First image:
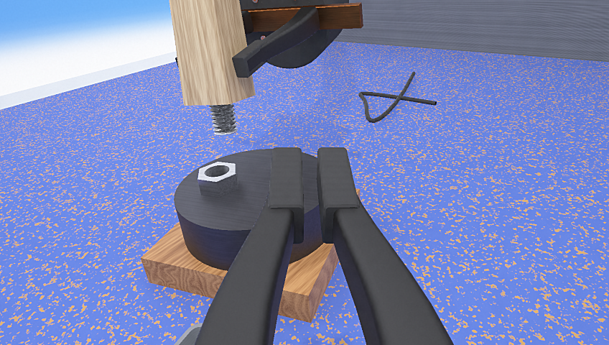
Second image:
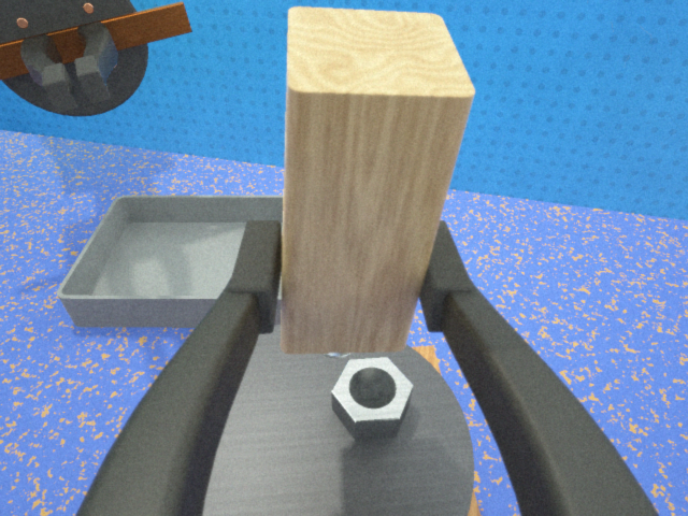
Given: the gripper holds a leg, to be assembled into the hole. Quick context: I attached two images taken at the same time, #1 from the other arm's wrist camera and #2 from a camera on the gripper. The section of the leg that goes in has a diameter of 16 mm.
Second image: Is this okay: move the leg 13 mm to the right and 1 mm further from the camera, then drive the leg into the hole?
Not yet. Tilt the leg's back end 5.1° to the left and 7.9° further from the camera, pivoting on its tip. Then make that move, and push it straight in.
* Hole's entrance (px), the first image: (217, 170)
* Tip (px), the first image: (225, 132)
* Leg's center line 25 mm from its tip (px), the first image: (219, 93)
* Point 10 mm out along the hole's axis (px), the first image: (214, 158)
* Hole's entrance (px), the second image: (372, 387)
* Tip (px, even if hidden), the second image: (335, 337)
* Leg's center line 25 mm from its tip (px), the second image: (341, 292)
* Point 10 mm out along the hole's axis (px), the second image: (373, 371)
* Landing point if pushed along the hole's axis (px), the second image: (336, 389)
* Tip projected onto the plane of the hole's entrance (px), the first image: (233, 173)
